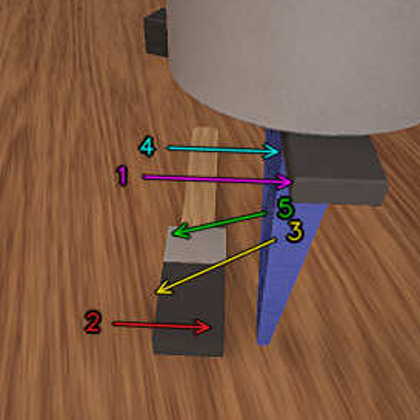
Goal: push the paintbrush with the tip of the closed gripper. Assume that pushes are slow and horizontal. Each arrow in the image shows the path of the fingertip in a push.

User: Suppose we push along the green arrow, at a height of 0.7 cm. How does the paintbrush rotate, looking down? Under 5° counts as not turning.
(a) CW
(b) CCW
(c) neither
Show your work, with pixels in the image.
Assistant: The push goes from [264, 213] to [174, 233].
In the image, it goes mostly left.
The center of mass is at [198, 227].
The push's line passes through the center of mass.
Pushing left, through the center of mass, slides it with almost no turn.
Answer: c
